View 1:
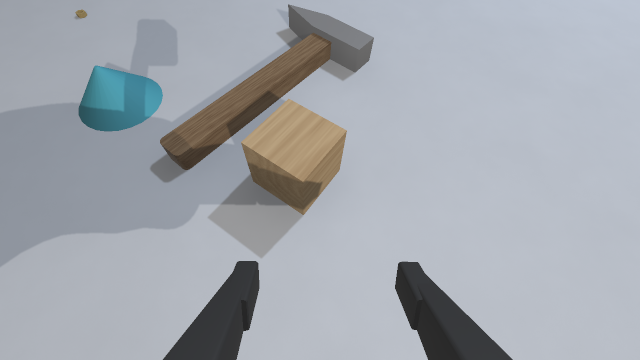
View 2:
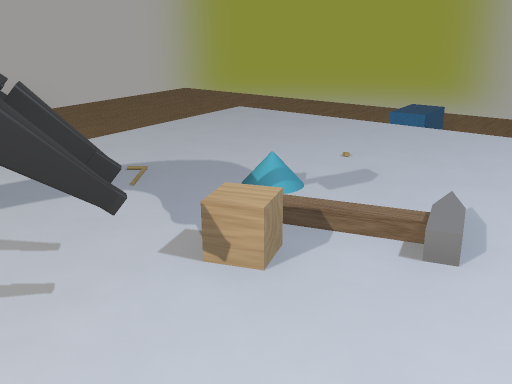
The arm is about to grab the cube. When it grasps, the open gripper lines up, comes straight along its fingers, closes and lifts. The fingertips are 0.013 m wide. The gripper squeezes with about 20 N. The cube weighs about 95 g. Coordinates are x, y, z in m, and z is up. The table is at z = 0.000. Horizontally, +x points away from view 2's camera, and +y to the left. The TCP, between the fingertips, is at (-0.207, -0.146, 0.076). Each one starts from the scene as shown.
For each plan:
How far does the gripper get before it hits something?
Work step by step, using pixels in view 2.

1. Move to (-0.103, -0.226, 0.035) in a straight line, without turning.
Path of the gripper's tip: (117, 188) to (233, 194)
Height above the table: 0.076 m to 0.035 m
After 0.082 m, a finger hits the cube at (202, 201).
Answer: About 0.082 m

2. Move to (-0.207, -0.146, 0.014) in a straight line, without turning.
Path of the gripper's tip: (117, 188) to (125, 264)
Height above the table: 0.076 m to 0.014 m
Nothing is in the way.
Answer: All the way

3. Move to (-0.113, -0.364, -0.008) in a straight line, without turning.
Path of the gripper's tip: (117, 188) to (376, 238)
Height above the table: 0.076 m to -0.008 m
After 0.087 m, a finger hits the cube at (218, 189).
Answer: About 0.087 m

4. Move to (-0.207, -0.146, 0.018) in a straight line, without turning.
Path of the gripper's tip: (117, 188) to (124, 258)
Height above the table: 0.076 m to 0.018 m
Nothing is in the way.
Answer: All the way

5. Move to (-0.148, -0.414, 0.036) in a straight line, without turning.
Path of the gripper's tip: (117, 188) to (445, 208)
Height above the table: 0.076 m to 0.036 m
After 0.109 m, a finger hits the cube at (240, 189).
Answer: About 0.109 m
